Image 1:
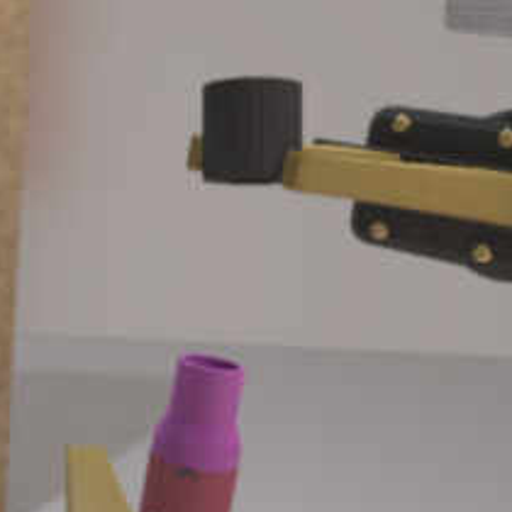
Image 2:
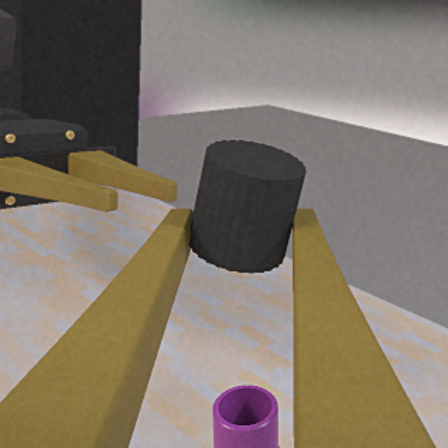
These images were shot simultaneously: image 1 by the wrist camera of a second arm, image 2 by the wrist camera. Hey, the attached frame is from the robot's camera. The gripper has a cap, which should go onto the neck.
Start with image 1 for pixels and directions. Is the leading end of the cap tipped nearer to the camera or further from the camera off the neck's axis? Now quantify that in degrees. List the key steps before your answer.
If it were straight, the cap would be seen about 88° from end-on
It's seen about 95° from end-on
Its back end leans 95 - 88 = 7° further from the camera, so its leading end points nearer to the camera
Answer: 7° nearer
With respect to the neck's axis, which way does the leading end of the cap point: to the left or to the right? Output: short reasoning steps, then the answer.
Leading end at (251, 180)
20 mm back along its center line: (252, 97)
If it were straight, that would be at (267, 97)
The difference has a component of 14.9 px to the left
At about 4.24 px/mm, that's 14.9 / 4.24 = 3.5 mm
Its back end leans asin(3.5 / 20) = 10° that way, so its leading end points to the right
Answer: Right
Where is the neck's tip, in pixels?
(212, 362)
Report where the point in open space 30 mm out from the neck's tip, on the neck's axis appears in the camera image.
(234, 242)
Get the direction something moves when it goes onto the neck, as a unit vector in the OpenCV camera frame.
[-0.16, 0.98, 0.14]
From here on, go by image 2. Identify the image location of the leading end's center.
(236, 246)
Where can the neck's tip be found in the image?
(245, 406)
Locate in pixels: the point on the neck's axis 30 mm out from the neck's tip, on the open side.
(243, 302)
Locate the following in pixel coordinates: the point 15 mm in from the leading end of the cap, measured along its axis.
(249, 189)
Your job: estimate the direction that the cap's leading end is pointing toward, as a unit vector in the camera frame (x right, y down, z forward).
[-0.22, 0.94, 0.26]
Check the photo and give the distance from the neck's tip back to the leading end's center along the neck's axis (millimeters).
45.5
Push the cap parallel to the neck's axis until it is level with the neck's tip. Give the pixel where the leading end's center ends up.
(240, 408)
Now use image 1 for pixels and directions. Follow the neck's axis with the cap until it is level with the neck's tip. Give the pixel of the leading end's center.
(217, 363)
